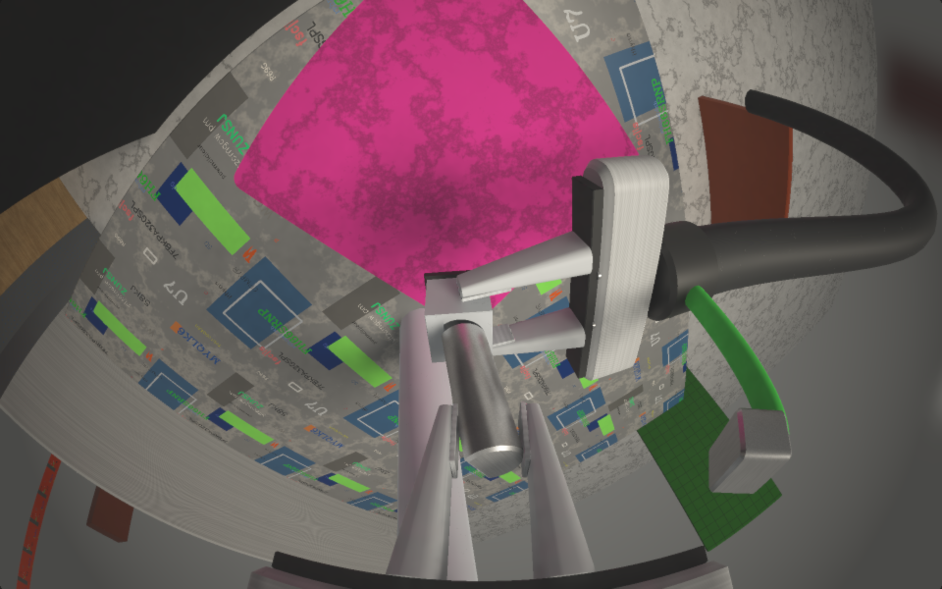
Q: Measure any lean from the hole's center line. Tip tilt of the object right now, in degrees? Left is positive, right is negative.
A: +7°

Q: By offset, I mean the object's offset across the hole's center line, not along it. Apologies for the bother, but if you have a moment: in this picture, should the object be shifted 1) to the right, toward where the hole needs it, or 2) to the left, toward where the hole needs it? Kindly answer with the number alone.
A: 2

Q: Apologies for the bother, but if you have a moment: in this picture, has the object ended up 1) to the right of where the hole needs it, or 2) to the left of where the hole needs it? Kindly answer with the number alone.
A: 1

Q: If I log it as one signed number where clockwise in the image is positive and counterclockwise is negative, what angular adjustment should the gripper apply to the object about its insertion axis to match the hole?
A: 24°

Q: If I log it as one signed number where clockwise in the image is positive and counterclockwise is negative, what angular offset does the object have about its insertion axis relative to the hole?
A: -24°

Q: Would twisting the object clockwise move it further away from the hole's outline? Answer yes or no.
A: No

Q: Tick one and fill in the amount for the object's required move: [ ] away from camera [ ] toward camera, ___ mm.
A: Away from camera, 2 mm
